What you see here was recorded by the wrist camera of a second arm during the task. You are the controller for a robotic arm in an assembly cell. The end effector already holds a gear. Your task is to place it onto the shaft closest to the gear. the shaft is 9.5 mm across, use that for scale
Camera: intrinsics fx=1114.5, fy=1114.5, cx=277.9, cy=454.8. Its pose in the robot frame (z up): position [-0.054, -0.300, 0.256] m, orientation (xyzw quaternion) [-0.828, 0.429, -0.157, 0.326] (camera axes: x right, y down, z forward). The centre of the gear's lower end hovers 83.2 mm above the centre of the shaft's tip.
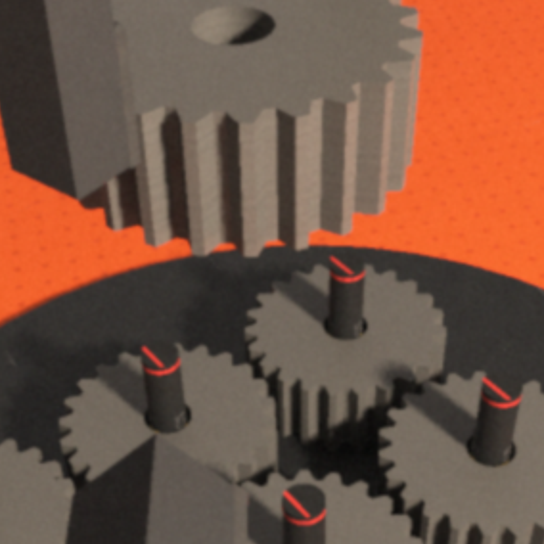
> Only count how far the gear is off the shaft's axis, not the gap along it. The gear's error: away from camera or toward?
Away from the camera.
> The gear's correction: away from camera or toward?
Toward the camera.
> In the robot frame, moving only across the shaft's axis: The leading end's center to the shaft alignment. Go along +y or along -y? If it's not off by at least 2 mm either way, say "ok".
-y
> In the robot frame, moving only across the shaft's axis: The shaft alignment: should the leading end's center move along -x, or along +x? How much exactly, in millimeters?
+x, 3.1 mm
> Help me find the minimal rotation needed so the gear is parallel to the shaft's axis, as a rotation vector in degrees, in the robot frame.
[0, -1, 0]
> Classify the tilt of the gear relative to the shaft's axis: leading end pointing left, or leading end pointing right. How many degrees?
left, 0.6°
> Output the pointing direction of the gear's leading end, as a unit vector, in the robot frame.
[-0.02, 0.00, -1.00]
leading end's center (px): (238, 152)
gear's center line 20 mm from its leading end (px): (233, 34)
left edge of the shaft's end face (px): (281, 500)
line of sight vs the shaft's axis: 40.1°
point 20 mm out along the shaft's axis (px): (303, 436)
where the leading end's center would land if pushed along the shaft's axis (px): (255, 487)
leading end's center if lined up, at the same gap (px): (302, 164)
